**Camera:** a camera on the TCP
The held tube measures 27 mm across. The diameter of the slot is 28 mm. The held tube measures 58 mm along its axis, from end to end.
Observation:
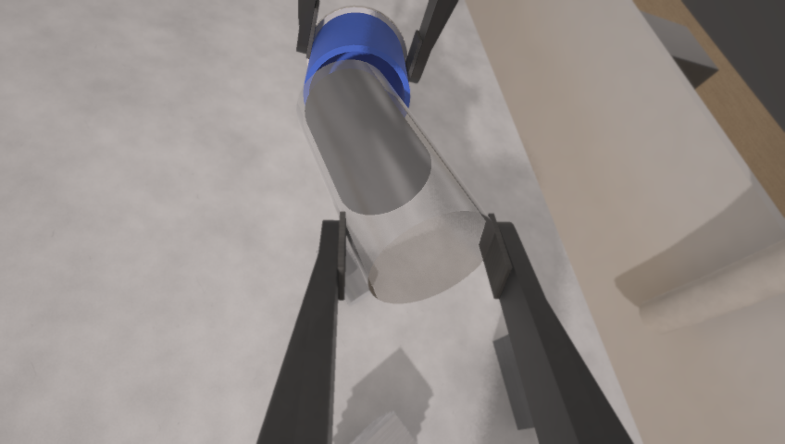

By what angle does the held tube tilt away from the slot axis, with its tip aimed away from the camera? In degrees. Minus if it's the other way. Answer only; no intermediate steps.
-3

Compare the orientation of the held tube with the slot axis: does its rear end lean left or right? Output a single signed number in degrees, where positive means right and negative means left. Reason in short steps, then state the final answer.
Tip at (344, 104)
50 mm back along its center line: (417, 233)
If it were straight, that would be at (337, 232)
The difference has a component of 81.7 px right
At about 5.04 px/mm, that's 81.7 / 5.04 = 16.2 mm
Its rear end leans asin(16.2 / 50) = 19° that way, so its tip points left
=> 19

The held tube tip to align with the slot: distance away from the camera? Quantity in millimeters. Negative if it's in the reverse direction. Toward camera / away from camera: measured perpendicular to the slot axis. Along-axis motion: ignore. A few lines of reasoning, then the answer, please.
Tip at (344, 104), slot at (357, 99)
Gap along the axis ≈ 7.1 mm
Pushed straight in, it lands at (344, 92)
Its miss has a component of 5.5 px towards the camera
Scale that way ≈ 3.18 px/mm
Offset = 5.5 / 3.18 = 1.7 mm
=> 1.7
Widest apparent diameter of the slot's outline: 96 px
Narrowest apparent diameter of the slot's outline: 88 px
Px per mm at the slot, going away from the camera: 3.1
